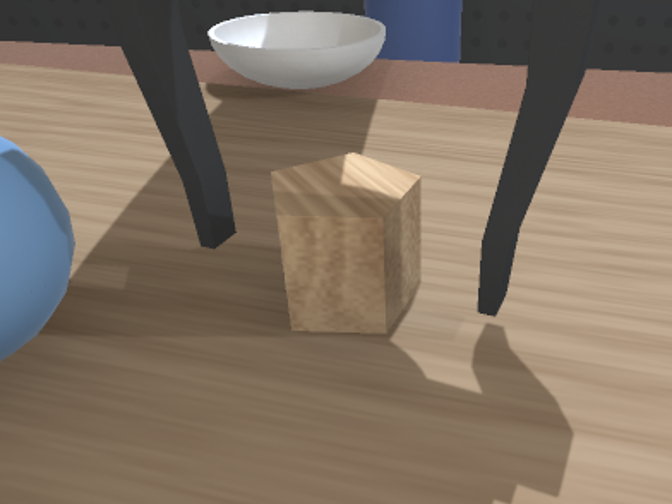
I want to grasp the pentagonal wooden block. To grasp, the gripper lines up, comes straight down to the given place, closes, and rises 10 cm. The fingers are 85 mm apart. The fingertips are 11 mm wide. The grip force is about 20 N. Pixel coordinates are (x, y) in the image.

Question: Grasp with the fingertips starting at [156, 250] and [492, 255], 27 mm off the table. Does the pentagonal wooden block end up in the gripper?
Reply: Yes
